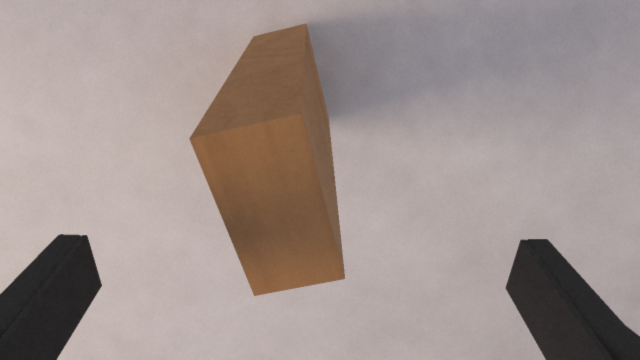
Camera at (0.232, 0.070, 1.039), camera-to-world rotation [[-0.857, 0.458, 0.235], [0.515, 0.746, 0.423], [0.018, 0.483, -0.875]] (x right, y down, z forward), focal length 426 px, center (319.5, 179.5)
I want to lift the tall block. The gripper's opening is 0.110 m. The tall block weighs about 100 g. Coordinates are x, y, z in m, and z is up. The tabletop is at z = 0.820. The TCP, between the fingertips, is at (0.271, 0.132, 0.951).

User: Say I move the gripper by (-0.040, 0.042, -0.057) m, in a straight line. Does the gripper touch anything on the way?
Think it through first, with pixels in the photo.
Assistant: Path of the gripper's tip: (306, 262) to (448, 198)
Height above the table: 0.131 m to 0.074 m
After 0.052 m, a finger hits the tall block at (236, 254).
Answer: Yes

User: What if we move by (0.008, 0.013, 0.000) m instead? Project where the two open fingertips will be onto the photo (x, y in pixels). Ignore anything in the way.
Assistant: (106, 303) and (497, 305)

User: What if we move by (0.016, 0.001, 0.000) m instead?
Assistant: (56, 287) and (459, 289)

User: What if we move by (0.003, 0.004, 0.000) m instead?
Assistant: (97, 275) and (504, 278)

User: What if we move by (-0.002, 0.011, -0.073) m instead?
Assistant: (196, 164) and (455, 167)

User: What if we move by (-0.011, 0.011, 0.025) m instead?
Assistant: (118, 350) and (624, 351)

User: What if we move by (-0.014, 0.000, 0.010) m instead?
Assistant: (120, 264) and (587, 268)

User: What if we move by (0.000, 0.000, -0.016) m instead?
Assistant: (120, 225) and (489, 228)

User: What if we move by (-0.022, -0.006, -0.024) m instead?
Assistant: (171, 161) and (542, 166)
